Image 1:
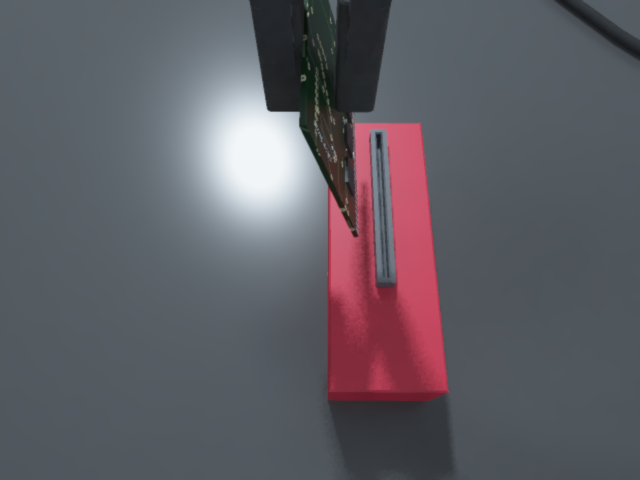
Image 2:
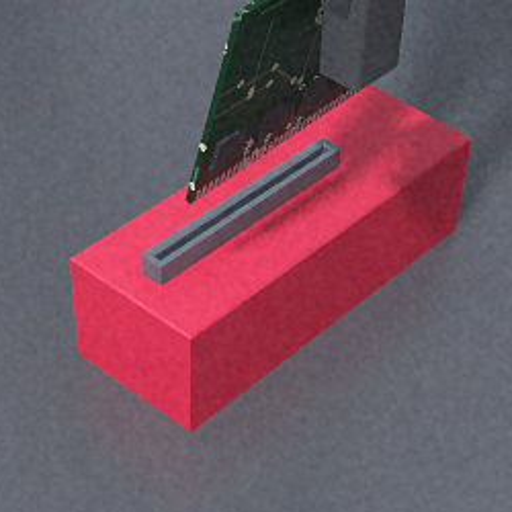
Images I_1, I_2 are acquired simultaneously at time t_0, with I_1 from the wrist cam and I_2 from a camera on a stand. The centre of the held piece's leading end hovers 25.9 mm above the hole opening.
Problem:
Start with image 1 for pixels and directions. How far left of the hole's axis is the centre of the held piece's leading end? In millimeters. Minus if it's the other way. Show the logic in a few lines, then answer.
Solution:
Bottom at (353, 154), hole at (382, 199)
Gap along the axis ≈ 25.9 mm
Pushed straight in, it lands at (349, 192)
Its miss has a component of 33.9 px left
Scale that way ≈ 2.54 px/mm
Offset = 33.9 / 2.54 = 13.3 mm
Answer: 13.3

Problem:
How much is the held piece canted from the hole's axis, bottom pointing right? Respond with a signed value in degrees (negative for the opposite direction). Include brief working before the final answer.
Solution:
Bottom at (353, 154)
50 mm back along its center line: (312, 39)
If it were straight, that would be at (367, 37)
The difference has a component of 54.5 px left
At about 4.01 px/mm, that's 54.5 / 4.01 = 13.6 mm
Its rear end leans asin(13.6 / 50) = 16° that way, so its bottom points right
Answer: 16

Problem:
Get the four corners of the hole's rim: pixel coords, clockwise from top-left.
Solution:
(376, 134), (381, 134), (389, 275), (383, 275)

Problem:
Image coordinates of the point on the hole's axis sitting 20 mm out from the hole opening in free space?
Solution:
(389, 172)

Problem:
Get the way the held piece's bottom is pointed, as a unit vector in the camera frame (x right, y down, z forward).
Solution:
[0.27, 0.42, 0.87]

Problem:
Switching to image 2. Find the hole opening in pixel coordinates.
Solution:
(246, 198)

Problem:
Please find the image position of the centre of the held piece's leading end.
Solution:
(280, 140)

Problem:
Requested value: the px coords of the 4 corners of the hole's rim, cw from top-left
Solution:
(155, 253), (322, 145), (328, 148), (162, 257)

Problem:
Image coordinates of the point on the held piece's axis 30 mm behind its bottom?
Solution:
(312, 46)

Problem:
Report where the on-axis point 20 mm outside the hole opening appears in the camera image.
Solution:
(248, 132)

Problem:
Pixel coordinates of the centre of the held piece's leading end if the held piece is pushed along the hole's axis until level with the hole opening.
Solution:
(276, 227)
